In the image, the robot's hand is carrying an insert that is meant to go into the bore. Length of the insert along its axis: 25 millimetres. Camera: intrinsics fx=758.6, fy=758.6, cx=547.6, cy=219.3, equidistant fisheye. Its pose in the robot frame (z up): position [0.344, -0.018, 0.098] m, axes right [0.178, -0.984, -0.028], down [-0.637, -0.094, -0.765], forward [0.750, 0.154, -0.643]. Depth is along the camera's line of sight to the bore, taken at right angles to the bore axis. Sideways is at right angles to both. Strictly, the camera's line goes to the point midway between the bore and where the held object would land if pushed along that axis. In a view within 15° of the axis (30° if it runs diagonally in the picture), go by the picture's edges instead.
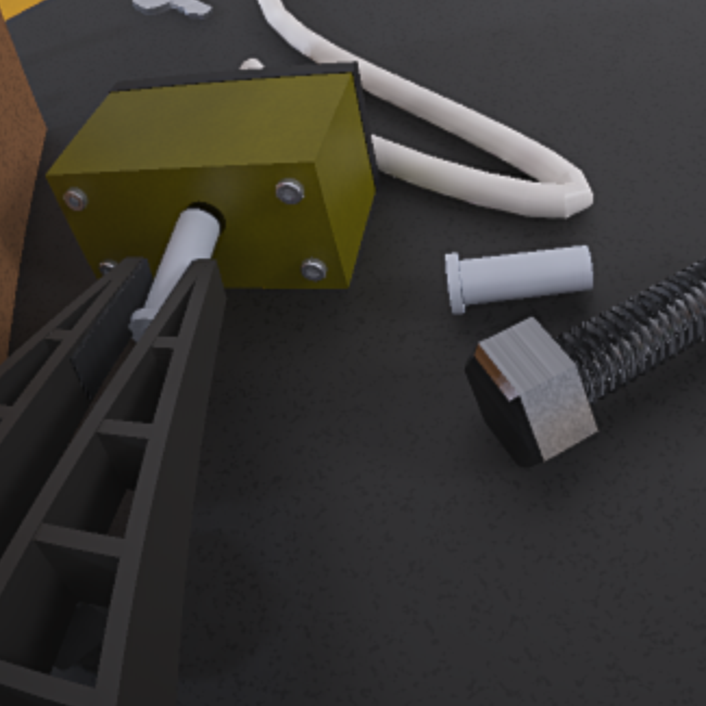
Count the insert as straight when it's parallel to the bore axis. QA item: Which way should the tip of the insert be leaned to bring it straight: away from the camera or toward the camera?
The tip should be leaned 5.3° away from the camera.

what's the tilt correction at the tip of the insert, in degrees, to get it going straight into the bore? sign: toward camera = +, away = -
-5.3°

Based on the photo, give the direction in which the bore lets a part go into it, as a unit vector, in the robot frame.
[0.98, 0.18, 0.00]

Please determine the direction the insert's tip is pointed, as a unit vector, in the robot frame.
[0.98, 0.18, 0.12]

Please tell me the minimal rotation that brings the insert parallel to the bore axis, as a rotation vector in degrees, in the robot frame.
[-1, 7, 0]

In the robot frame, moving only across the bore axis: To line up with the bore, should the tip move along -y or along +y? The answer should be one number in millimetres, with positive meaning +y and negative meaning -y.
-0.6

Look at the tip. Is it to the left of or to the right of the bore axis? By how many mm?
0.5 mm left

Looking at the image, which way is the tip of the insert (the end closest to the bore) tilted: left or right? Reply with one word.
left

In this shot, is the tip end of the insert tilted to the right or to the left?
It's tilted to the left.

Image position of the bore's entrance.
(205, 219)

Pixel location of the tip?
(199, 224)

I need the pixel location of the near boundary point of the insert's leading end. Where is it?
(205, 212)

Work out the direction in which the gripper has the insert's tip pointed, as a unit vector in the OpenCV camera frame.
[-0.01, -0.73, 0.68]

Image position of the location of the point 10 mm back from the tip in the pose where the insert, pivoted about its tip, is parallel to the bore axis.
(180, 262)

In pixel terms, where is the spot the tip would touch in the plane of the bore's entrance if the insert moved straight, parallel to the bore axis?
(202, 218)
